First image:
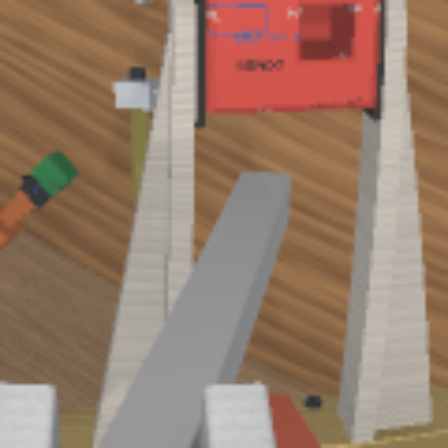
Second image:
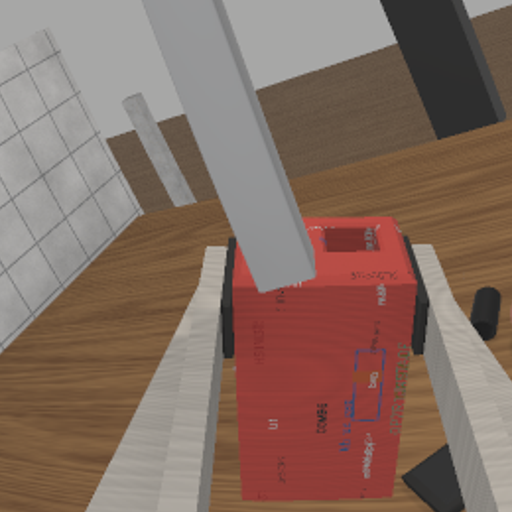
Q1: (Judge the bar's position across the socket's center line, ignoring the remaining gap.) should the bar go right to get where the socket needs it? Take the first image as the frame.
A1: yes

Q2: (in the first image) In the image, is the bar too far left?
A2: Yes

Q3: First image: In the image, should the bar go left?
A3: No

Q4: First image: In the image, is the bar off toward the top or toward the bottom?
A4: Bottom

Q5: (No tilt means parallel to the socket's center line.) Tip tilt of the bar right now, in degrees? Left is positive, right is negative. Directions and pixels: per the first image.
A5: -19°
